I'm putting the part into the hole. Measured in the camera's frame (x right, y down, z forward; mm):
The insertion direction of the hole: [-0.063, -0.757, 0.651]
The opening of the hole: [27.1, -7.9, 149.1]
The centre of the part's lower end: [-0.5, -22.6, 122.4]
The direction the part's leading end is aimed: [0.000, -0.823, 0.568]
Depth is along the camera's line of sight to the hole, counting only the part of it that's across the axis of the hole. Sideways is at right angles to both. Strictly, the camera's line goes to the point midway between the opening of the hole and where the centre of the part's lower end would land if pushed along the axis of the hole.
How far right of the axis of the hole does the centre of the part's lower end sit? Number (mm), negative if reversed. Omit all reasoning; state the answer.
-21.2
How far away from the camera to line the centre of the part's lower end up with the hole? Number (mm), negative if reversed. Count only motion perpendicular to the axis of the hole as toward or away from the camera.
+35.0
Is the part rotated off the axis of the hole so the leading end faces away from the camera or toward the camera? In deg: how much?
toward, 5°
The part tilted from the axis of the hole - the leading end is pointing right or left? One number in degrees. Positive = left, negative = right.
-5
